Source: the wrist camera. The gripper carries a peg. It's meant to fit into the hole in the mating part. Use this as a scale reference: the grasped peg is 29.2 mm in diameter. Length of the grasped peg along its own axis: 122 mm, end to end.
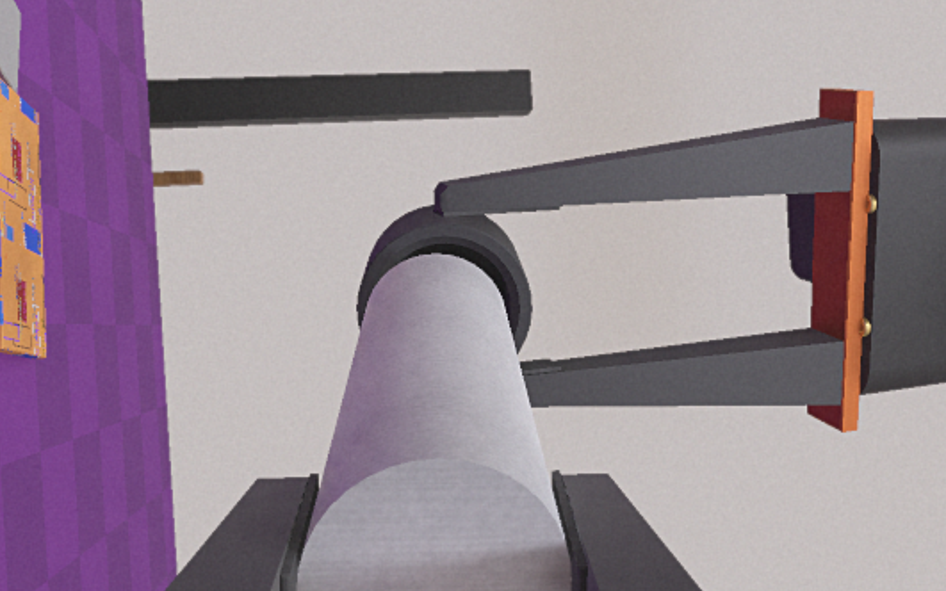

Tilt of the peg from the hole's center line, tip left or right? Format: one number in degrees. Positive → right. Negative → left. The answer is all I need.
0

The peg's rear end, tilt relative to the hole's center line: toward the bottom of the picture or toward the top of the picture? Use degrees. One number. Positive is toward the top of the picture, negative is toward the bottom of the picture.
0

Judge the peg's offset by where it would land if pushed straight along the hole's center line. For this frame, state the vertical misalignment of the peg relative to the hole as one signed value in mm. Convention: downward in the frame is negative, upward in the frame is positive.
+1.8 mm

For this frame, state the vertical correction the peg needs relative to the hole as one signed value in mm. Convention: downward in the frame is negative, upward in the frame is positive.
-1.8 mm

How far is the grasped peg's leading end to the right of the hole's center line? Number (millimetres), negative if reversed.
-2.0

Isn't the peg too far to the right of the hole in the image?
No
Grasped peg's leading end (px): [436, 322]
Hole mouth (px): [445, 309]
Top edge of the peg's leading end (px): [433, 253]
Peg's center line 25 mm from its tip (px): [436, 353]
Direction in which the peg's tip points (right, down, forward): [-0.16, -0.20, 0.97]
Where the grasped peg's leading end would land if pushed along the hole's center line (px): [436, 302]
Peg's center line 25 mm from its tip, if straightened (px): [436, 353]
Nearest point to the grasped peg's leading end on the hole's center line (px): [446, 330]
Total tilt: 0°
